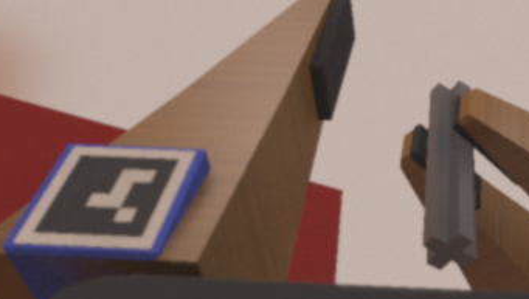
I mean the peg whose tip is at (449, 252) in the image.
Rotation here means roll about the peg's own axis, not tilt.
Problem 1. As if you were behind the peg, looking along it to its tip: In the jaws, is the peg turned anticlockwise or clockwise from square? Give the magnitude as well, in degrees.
clockwise, 11°
